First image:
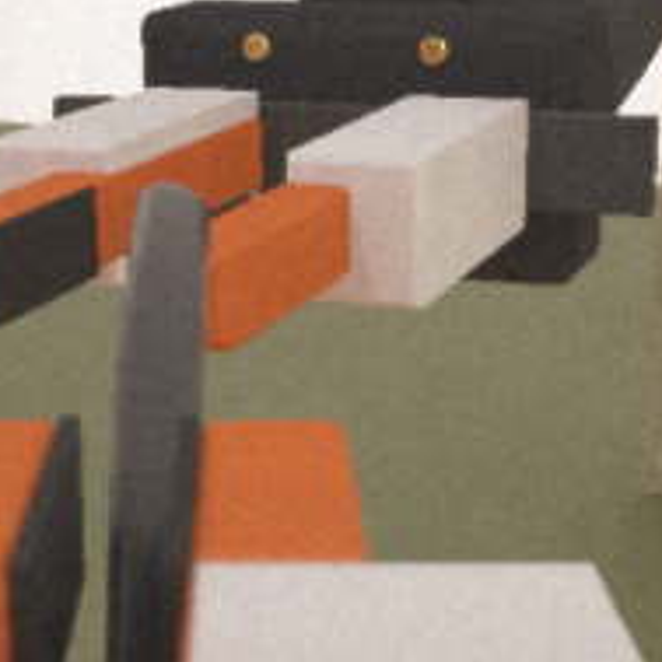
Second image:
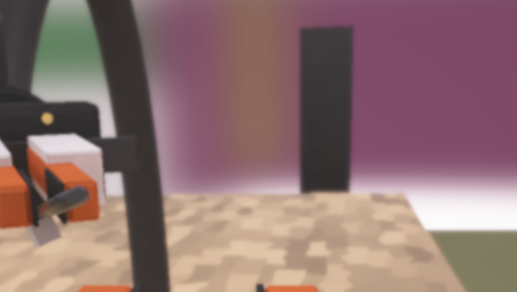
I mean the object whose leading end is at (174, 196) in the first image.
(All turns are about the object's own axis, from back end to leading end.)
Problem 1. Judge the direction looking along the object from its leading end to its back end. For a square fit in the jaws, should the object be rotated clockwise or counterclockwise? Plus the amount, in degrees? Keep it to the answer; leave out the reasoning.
clockwise, 18°

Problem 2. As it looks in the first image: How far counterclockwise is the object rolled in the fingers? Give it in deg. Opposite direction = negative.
-18

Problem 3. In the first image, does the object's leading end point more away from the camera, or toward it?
away

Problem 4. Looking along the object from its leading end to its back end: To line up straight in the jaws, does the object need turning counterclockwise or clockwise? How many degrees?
clockwise, 18°
